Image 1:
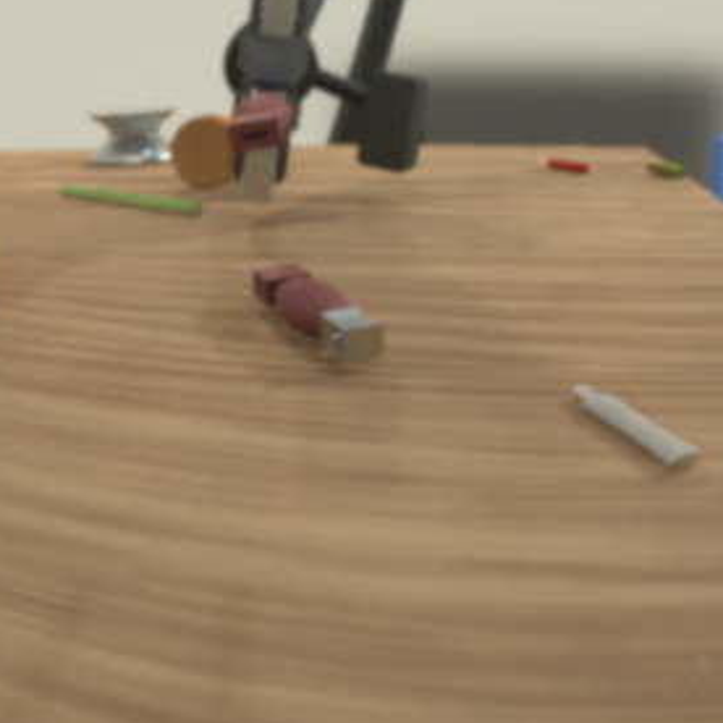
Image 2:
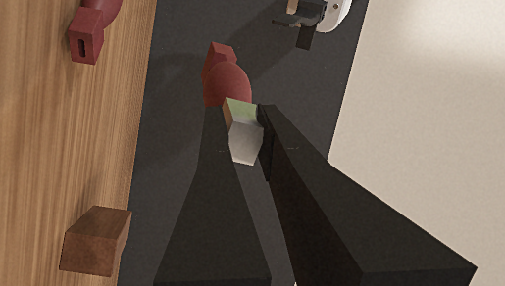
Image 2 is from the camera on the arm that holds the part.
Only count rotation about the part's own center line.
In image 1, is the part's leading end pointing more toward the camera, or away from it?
toward

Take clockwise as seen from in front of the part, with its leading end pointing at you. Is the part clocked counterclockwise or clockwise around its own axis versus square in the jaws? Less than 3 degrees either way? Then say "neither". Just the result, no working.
counterclockwise

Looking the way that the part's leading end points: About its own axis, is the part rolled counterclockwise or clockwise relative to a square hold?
clockwise
